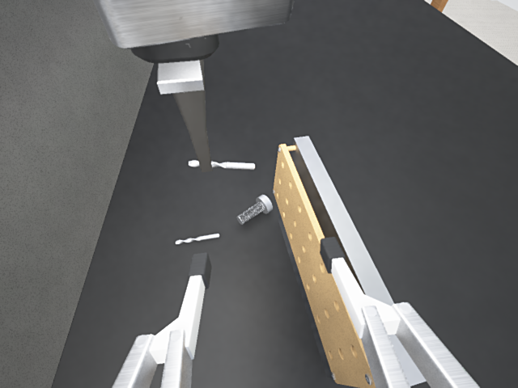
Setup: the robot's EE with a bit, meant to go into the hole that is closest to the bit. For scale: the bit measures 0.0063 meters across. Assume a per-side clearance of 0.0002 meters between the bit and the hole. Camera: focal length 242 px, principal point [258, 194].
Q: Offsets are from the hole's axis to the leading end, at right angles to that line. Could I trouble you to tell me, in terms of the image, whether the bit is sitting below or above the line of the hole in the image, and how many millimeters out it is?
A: Above, 1.9 mm

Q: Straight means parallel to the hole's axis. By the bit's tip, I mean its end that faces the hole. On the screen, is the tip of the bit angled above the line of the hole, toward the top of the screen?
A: No

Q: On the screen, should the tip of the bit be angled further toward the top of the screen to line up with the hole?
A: Yes
